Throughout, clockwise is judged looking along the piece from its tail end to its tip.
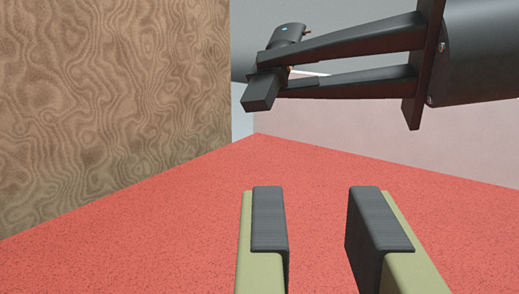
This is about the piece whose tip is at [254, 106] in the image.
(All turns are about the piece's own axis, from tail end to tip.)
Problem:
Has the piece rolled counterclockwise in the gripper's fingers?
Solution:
no
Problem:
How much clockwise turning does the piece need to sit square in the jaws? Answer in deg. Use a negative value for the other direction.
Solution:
-15
